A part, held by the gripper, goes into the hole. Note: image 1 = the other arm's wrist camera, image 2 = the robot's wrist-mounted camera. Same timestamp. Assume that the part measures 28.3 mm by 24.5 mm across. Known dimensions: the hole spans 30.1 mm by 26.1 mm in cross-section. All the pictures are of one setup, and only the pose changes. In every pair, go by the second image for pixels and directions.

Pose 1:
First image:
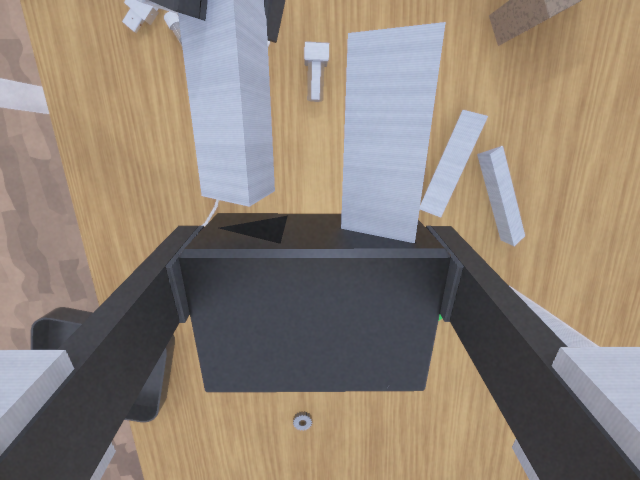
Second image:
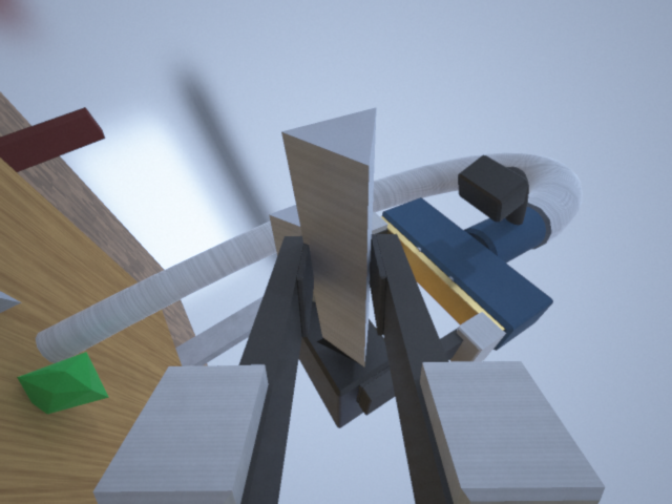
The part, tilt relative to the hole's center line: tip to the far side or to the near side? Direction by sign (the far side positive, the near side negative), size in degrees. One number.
3
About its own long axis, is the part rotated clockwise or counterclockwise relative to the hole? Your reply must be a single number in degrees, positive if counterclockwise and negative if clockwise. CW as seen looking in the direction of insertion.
-10
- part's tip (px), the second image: [351, 340]
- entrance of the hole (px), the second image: [345, 340]
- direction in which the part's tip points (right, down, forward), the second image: [0.06, 0.65, 0.76]
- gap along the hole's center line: 12 mm

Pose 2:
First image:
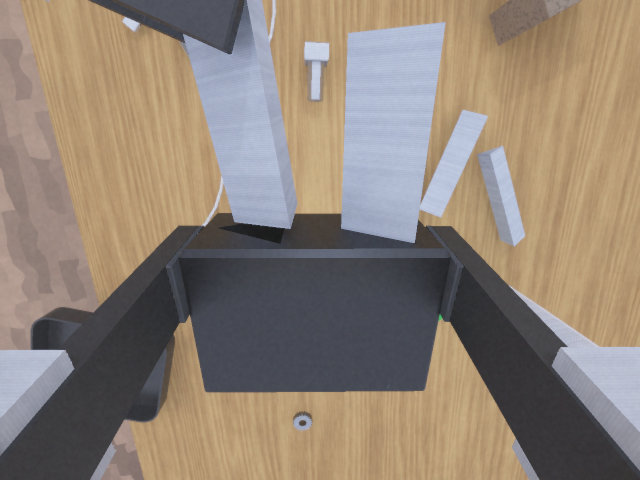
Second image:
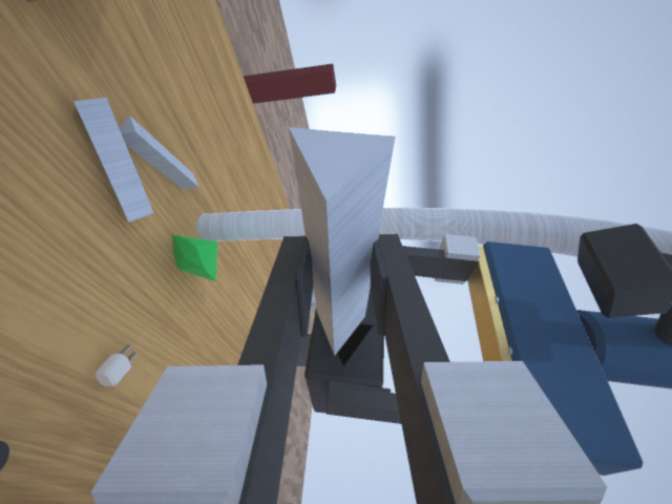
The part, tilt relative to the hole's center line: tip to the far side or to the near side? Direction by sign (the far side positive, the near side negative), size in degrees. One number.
8
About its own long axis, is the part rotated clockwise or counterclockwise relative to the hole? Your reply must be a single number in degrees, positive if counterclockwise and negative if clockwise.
-2
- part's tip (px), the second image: [338, 326]
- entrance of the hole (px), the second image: [346, 336]
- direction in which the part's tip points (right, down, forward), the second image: [0.01, 0.55, 0.84]
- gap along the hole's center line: 3 mm

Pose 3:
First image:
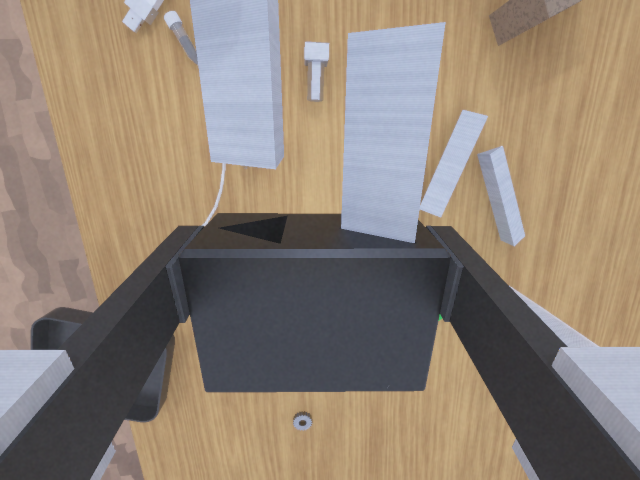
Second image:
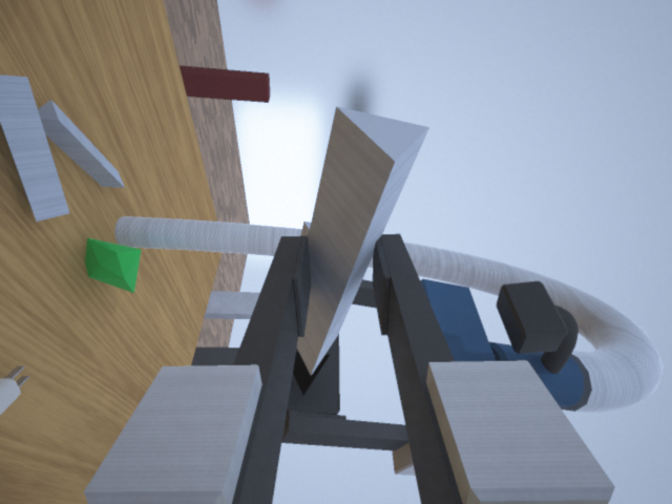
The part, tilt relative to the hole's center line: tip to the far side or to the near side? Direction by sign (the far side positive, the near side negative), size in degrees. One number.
0
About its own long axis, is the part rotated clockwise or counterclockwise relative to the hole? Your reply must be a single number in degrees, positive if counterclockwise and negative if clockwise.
0
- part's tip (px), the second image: [312, 345]
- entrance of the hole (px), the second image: [305, 365]
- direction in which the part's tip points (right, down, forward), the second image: [-0.22, 0.68, 0.70]
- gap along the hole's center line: 25 mm
